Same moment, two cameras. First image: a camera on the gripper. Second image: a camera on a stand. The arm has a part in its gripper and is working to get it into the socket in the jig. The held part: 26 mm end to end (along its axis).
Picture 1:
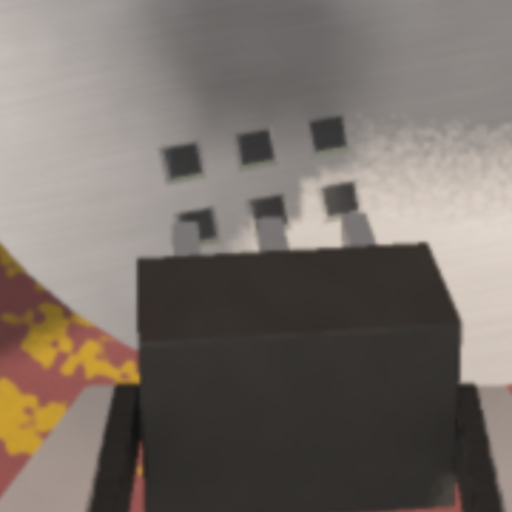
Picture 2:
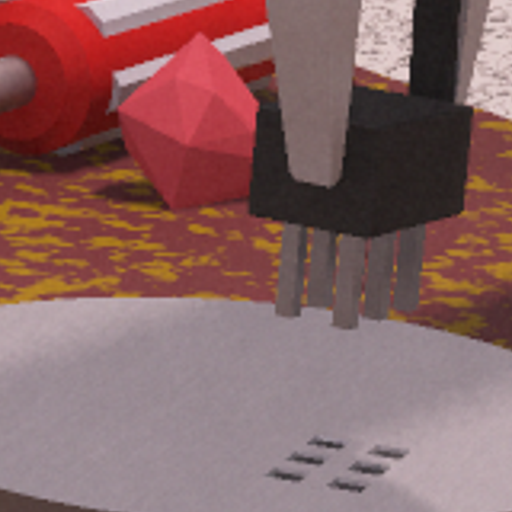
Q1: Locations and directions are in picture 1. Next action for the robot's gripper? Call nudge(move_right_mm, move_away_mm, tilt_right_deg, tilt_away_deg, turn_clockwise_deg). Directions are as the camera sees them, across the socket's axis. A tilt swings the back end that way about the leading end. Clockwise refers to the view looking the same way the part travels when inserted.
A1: nudge(-0.1, 0.6, -3, 0, -10)
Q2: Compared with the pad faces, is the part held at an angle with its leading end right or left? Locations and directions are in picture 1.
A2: Left
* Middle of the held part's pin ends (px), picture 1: [270, 266]
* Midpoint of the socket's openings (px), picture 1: [262, 182]
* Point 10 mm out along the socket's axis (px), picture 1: [265, 225]
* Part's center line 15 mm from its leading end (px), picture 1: [286, 352]
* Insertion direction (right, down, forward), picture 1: [-0.05, -0.32, 0.95]
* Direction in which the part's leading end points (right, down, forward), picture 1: [-0.11, -0.31, 0.95]
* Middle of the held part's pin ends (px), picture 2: [346, 312]
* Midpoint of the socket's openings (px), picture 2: [338, 463]
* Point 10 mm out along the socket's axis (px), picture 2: [344, 386]
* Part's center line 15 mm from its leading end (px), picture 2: [358, 194]
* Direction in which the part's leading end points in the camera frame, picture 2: [-0.11, 0.97, 0.21]
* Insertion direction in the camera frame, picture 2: [-0.09, 0.96, 0.27]
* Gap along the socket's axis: 19.5 mm
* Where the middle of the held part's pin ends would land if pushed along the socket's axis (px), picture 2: [334, 462]
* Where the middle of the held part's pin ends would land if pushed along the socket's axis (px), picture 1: [263, 177]
